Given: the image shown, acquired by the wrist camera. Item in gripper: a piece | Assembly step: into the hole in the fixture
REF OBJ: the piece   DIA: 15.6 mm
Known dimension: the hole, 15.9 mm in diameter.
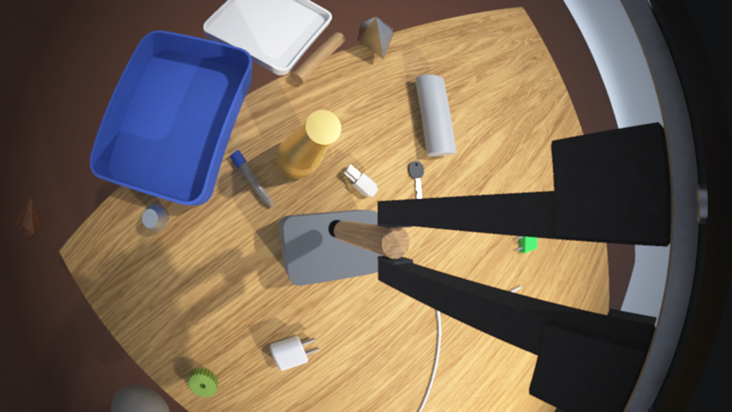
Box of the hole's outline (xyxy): [328, 219, 345, 237]
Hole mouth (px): [337, 228]
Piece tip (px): [344, 230]
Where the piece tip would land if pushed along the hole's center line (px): [332, 228]
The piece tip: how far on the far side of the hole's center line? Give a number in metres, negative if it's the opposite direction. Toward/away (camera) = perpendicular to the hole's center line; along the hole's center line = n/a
-0.004
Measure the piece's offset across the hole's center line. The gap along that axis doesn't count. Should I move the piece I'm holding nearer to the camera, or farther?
I should move it farther.
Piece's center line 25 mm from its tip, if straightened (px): [356, 233]
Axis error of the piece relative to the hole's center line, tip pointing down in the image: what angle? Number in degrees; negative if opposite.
0
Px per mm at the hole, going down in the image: 1.2
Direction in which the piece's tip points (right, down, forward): [-0.40, 0.01, 0.92]
